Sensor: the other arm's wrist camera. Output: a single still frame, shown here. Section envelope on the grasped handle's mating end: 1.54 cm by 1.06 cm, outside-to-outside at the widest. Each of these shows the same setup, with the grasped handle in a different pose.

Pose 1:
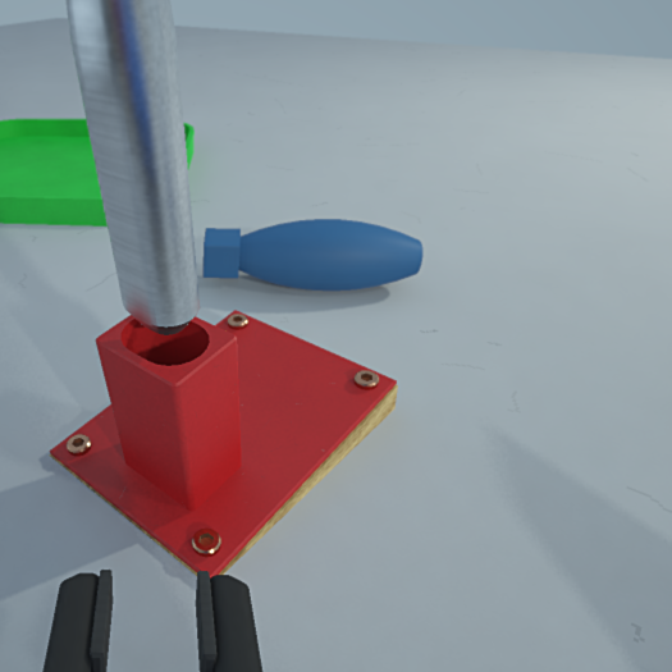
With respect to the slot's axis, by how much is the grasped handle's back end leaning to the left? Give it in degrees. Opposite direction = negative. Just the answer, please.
0.1

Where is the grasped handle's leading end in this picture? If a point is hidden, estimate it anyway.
[163, 321]

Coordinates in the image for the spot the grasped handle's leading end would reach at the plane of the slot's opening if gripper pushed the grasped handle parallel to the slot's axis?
[165, 336]

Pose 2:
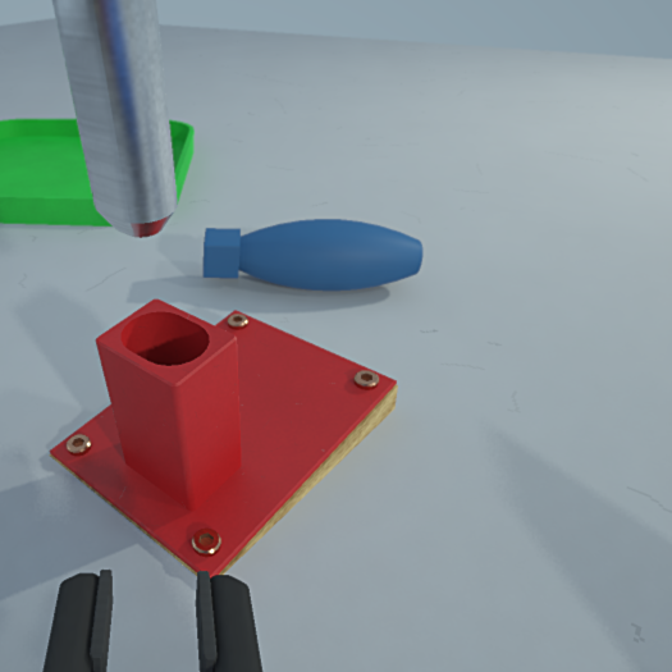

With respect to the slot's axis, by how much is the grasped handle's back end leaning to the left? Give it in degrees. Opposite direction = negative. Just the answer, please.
0.0

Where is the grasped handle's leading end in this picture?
[138, 226]

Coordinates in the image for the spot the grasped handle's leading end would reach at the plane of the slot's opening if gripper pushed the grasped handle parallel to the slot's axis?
[154, 323]

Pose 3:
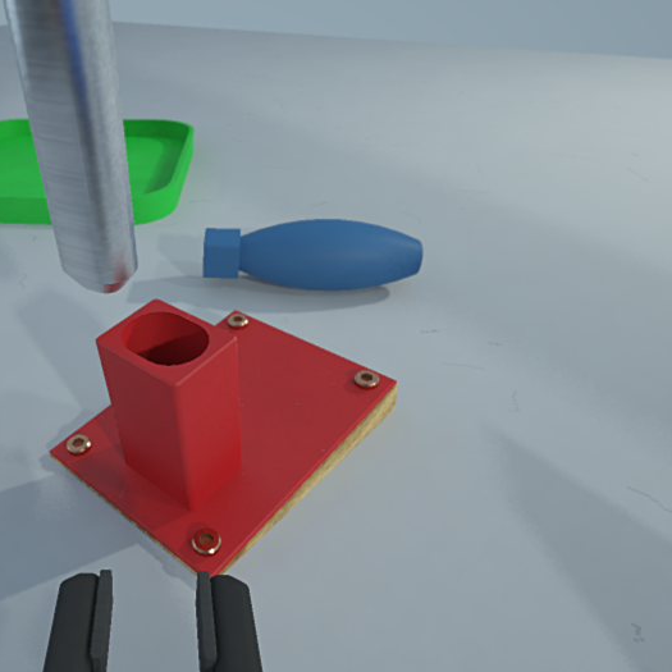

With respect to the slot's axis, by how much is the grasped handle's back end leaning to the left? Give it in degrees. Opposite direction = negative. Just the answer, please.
-2.6

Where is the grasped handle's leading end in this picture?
[102, 281]

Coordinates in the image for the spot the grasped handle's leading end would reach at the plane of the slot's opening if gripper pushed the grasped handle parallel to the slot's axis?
[108, 312]

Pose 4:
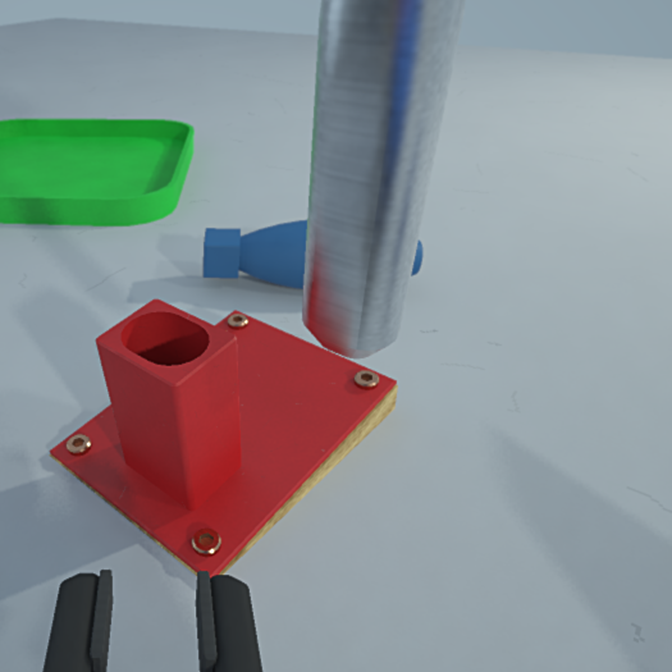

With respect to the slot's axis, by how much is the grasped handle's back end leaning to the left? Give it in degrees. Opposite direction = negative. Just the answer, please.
0.0

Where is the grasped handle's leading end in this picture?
[346, 342]

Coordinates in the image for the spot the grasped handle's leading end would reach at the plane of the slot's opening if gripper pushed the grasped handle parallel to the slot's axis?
[343, 365]

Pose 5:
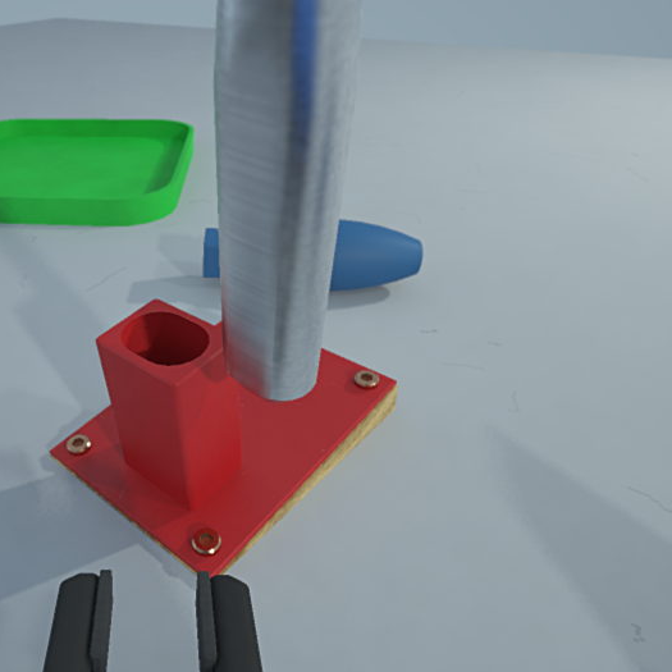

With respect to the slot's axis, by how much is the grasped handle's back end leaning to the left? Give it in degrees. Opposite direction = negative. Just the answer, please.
-0.8

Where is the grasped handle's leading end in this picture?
[268, 384]

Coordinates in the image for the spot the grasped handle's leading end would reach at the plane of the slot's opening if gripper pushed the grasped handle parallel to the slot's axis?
[268, 393]

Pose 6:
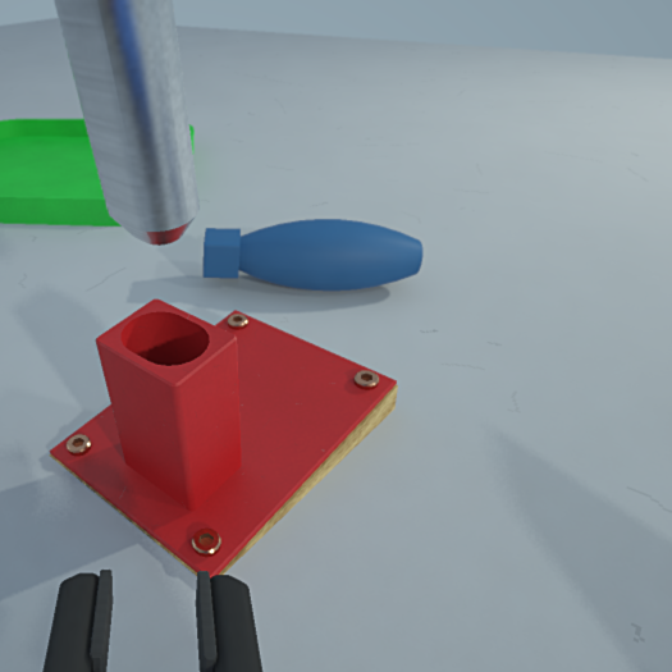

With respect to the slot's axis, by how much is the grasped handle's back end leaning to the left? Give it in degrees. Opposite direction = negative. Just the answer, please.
3.0

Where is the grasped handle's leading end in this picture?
[157, 230]

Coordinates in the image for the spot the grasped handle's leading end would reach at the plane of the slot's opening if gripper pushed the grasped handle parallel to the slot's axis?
[173, 354]

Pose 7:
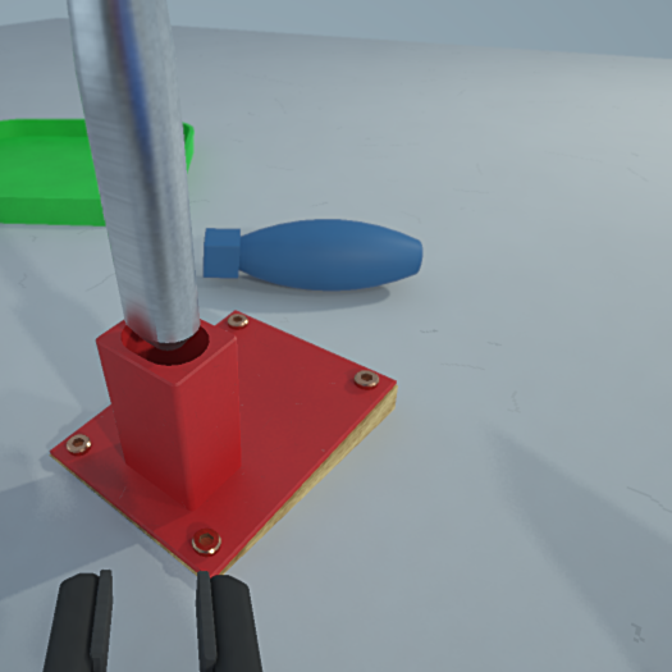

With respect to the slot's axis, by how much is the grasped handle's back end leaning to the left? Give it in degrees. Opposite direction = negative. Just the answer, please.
0.0

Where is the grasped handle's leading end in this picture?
[164, 336]

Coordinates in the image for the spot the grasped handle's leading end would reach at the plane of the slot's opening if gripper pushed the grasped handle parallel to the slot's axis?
[164, 337]

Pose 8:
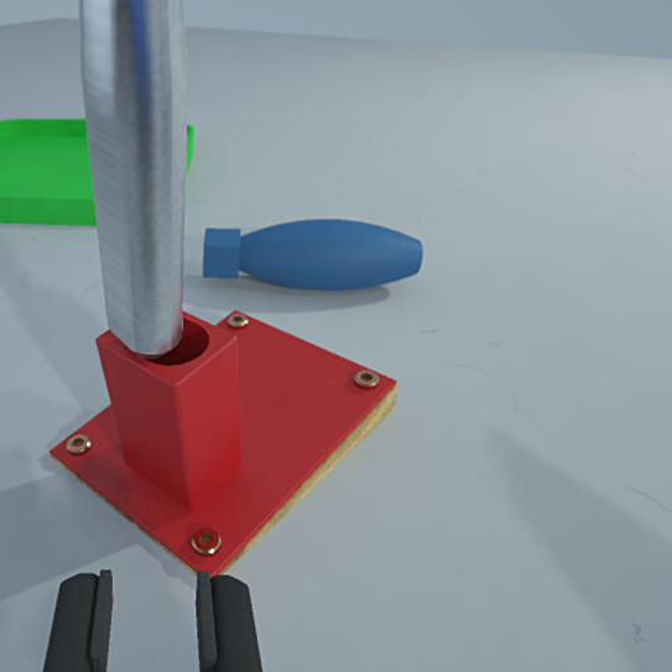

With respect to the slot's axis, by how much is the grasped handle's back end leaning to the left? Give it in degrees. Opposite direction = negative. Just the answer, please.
-5.5

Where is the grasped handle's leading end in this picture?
[144, 342]

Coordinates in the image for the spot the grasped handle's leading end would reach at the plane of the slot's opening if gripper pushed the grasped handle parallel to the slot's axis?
[145, 345]
